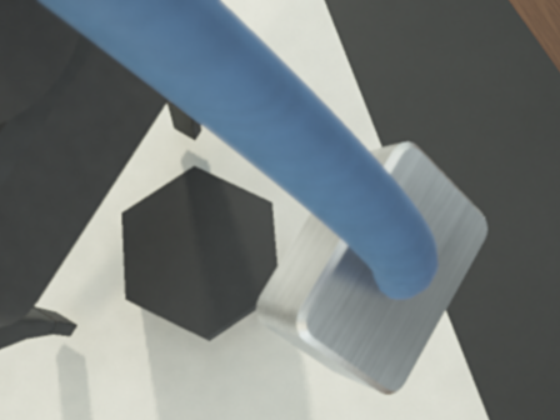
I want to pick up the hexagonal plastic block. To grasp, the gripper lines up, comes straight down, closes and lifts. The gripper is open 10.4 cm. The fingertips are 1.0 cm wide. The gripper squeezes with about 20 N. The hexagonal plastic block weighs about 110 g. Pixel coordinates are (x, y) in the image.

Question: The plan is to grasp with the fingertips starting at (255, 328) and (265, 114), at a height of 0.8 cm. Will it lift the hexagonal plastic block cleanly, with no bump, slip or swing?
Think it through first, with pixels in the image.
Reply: Way in: clear.
The fingers overlap it by 2.6 cm from their tips.
They meet a corner or a slope.
That's too steep for friction to hold.
Answer: No.
